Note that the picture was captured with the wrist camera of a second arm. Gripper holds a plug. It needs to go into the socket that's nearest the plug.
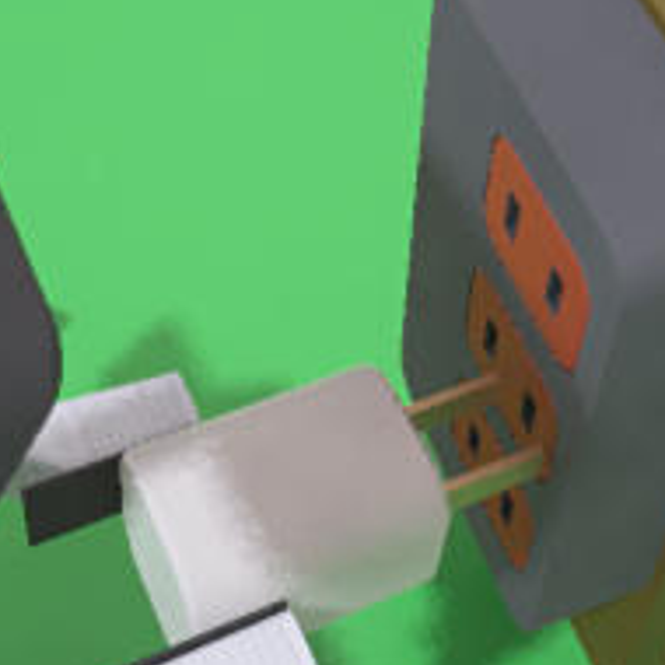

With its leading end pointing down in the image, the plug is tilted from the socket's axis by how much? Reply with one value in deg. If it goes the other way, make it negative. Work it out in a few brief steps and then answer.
Leading end at (518, 422)
50 mm back along its center line: (186, 555)
If it were straight, that would be at (178, 542)
The difference has a component of 14.4 px down in the image
At about 7.85 px/mm, that's 14.4 / 7.85 = 1.8 mm
Its back end leans asin(1.8 / 50) = 2° that way, so its leading end points up in the image
Final answer: -2
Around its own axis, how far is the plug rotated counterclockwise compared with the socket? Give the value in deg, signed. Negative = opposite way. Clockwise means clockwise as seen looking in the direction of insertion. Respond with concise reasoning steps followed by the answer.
Across its leading end, its midline runs from (493, 383) to (543, 463)
Matched to the socket, that would run from (494, 382) to (543, 463)
So it's rolled about 1° counterclockwise
Final answer: 1
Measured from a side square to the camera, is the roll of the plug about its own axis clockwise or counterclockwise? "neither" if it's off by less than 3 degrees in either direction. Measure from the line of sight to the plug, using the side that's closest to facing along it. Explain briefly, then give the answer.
Across its leading end, its midline runs from (493, 383) to (543, 463)
Square to the camera, that would run from (499, 375) to (537, 470)
So it's rolled about 25° counterclockwise
Final answer: counterclockwise
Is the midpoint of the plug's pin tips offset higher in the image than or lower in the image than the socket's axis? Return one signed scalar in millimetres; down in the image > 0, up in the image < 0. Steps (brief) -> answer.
Leading end at (518, 422), socket at (508, 374)
Gap along the axis ≈ 1.9 mm
Pushed straight in, it lands at (530, 418)
Its miss has a component of 47.9 px down in the image
Scale that way ≈ 7.12 px/mm
Offset = 47.9 / 7.12 = 6.7 mm
Final answer: 6.7
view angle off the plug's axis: 67 degrees
